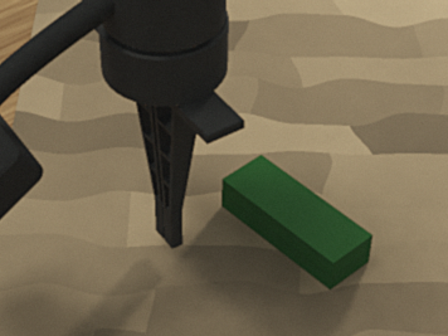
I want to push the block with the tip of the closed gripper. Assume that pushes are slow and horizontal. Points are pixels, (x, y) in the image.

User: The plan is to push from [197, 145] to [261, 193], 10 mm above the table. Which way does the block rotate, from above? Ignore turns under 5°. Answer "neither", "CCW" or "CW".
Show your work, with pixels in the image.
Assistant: In the image, it goes mostly right.
The center of mass is at [294, 220].
The push's line passes through the center of mass.
Pushing right, through the center of mass, slides it with almost no turn.
Answer: neither
